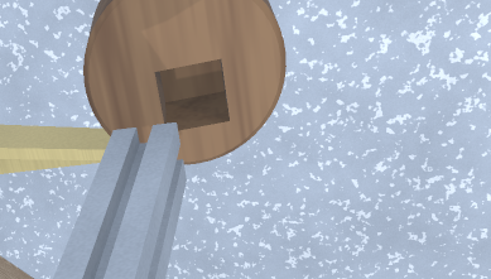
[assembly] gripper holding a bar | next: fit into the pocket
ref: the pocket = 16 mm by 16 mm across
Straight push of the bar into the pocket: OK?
Not yet. Swing the bar's rear end 7.7 deg right, pivoting on its leading end. Shift the bar 10.6 mm right and 7.9 mm to the near side. Then push it straight in.

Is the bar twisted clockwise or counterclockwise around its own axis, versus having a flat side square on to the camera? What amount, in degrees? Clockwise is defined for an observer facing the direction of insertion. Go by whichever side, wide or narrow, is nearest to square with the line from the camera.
25.7 deg counterclockwise

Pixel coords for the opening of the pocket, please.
(192, 97)

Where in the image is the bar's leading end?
(150, 155)

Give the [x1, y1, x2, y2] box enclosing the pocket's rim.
[154, 58, 230, 132]

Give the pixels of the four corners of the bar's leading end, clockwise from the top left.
(113, 130), (176, 122), (186, 179), (126, 186)

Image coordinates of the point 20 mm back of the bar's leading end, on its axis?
(137, 198)

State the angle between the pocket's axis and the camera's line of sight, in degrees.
21.7

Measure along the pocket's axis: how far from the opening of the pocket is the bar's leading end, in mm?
14.8 mm

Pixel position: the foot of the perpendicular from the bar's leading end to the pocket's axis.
(195, 121)

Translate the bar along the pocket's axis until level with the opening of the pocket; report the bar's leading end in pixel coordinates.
(150, 129)
